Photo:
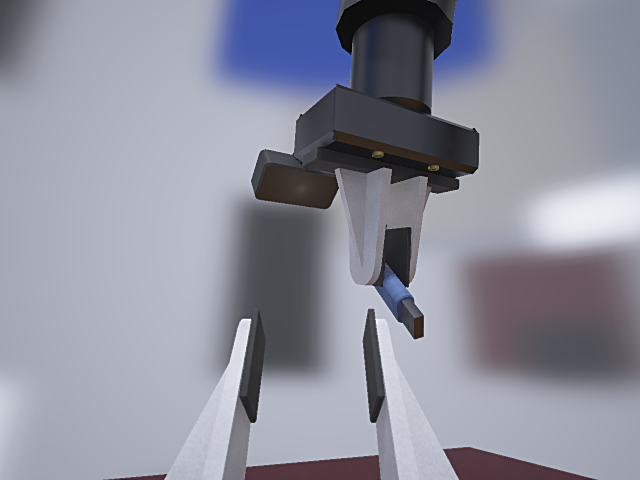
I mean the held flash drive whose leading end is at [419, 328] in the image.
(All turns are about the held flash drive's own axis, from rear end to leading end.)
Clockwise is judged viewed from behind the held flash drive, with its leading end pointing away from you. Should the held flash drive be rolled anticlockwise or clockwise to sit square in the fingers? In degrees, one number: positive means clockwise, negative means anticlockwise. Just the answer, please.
-25
